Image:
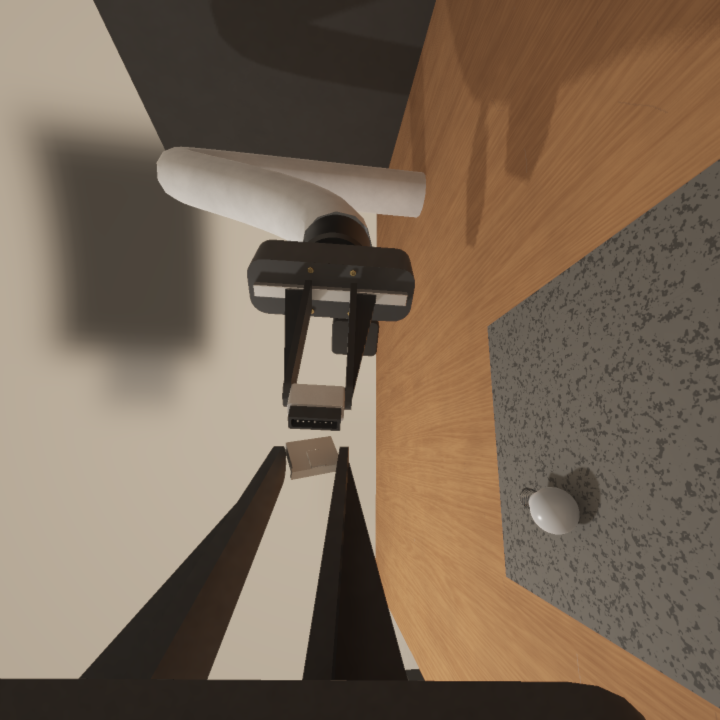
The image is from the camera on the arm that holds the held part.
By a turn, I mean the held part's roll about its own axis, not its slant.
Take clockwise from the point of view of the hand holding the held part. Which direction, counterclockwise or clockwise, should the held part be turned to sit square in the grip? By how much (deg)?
counterclockwise, 14 deg

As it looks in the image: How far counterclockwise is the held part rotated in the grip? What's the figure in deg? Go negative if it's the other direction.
-14
